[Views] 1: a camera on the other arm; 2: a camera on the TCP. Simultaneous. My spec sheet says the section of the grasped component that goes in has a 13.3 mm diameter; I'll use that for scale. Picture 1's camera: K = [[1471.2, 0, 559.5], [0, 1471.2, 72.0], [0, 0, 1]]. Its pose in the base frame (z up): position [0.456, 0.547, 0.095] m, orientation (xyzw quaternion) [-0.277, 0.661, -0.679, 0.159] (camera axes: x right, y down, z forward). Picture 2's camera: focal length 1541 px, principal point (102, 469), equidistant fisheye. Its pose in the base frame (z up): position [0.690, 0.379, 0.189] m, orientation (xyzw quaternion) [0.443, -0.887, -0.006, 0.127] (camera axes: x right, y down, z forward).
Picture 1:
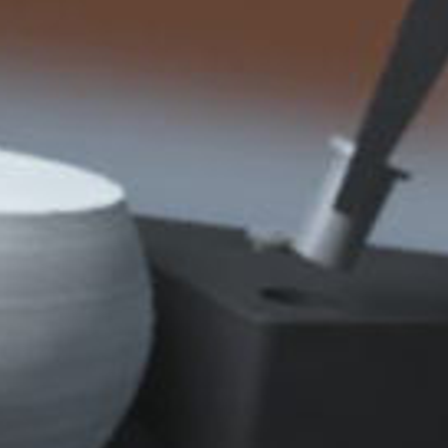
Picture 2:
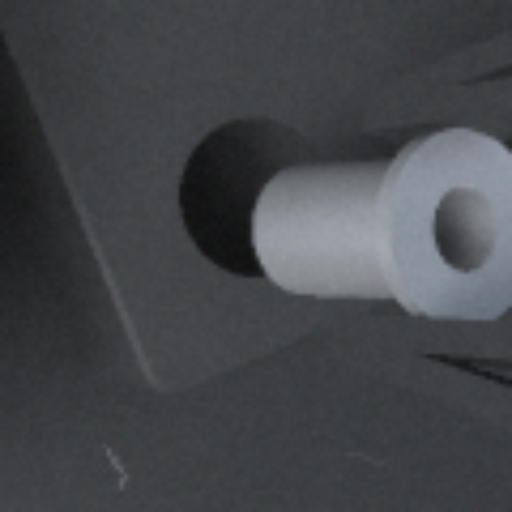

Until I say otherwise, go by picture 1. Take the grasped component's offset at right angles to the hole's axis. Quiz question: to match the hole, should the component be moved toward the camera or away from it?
Away from it

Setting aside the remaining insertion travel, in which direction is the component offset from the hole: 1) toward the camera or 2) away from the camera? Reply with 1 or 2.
1

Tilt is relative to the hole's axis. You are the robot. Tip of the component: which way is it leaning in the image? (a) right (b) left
b

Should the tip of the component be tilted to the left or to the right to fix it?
The tip should be tilted to the right.

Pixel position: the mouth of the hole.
(301, 298)

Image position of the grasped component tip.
(321, 259)

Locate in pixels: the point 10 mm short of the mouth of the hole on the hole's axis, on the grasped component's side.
(309, 249)

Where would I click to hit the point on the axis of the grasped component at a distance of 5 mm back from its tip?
(332, 236)

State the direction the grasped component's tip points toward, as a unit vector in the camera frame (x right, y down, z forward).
[-0.44, 0.90, -0.05]

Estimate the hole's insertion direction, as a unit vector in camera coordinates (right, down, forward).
[-0.17, 0.99, 0.03]

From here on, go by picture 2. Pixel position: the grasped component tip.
(306, 229)

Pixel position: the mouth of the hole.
(257, 197)

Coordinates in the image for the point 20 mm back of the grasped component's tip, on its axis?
(440, 228)

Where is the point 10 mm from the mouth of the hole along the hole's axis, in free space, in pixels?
(289, 193)

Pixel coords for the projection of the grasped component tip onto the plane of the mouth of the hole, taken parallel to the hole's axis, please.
(277, 231)

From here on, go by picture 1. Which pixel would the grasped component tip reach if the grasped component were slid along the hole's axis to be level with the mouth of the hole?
(314, 303)
